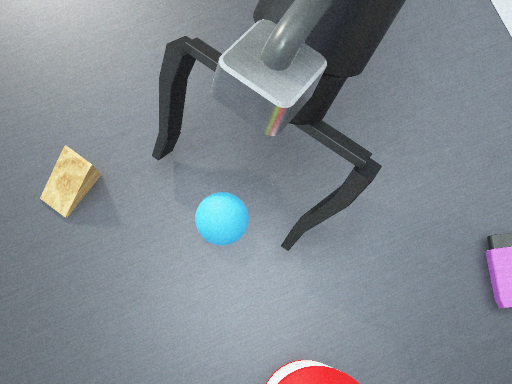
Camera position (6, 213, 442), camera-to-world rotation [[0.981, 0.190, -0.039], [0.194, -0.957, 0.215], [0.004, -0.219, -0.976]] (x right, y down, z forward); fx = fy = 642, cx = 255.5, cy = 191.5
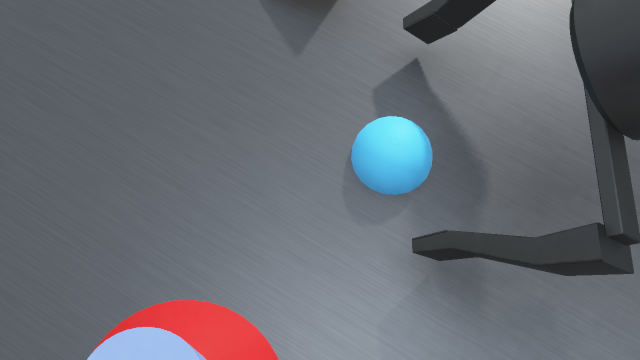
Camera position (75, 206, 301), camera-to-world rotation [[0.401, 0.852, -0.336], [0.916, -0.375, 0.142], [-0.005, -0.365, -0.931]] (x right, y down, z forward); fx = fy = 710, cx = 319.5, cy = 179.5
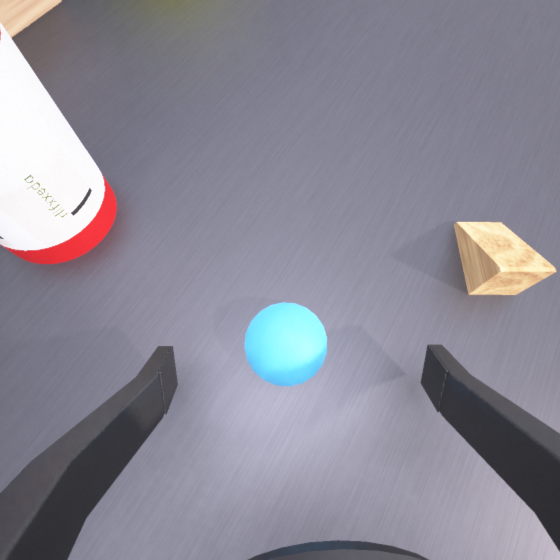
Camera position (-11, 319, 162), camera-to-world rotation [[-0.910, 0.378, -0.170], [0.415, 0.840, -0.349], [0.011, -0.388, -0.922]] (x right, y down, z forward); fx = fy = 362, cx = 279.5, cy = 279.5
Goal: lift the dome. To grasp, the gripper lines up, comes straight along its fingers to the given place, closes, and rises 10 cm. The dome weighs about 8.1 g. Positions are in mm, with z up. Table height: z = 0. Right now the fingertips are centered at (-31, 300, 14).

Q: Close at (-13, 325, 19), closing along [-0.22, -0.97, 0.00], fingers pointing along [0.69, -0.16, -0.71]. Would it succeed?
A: No
